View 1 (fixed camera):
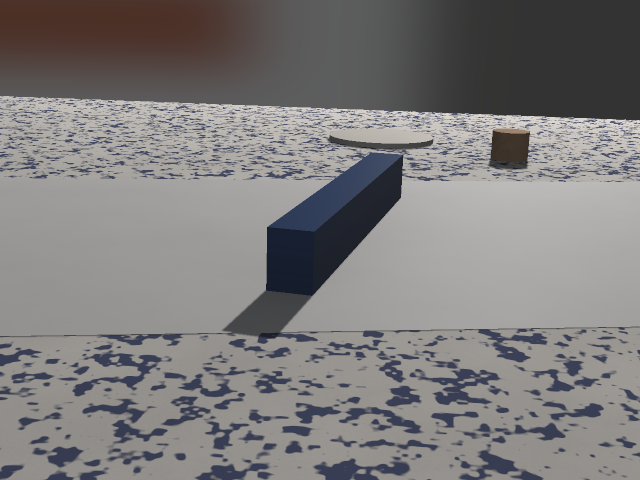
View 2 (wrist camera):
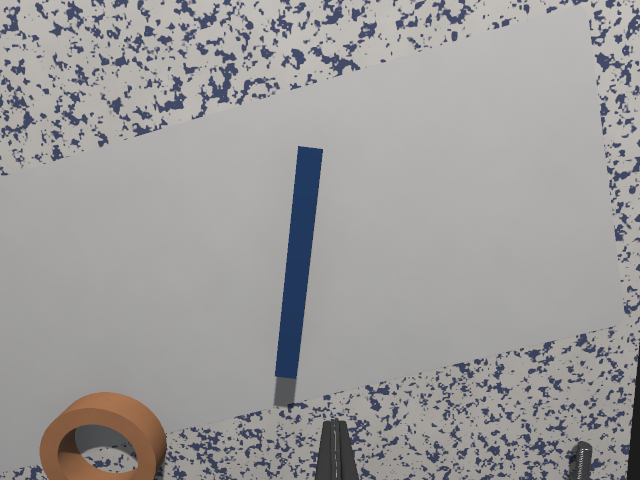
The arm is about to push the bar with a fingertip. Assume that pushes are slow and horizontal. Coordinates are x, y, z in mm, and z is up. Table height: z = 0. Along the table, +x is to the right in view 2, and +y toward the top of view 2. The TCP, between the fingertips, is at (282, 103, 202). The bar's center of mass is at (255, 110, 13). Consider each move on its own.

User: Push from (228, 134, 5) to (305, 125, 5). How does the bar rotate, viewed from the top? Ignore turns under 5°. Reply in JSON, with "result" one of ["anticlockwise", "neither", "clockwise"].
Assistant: {"result": "clockwise"}

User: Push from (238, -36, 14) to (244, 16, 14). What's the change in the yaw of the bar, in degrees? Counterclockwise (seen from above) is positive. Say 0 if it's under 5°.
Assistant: 0

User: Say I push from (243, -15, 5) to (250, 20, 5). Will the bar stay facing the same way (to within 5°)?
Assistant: Yes.
